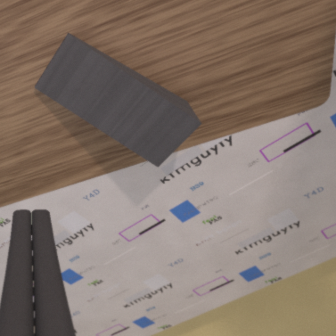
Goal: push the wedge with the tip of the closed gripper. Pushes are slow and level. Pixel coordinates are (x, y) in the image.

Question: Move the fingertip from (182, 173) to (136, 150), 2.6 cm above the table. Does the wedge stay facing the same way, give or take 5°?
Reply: No.
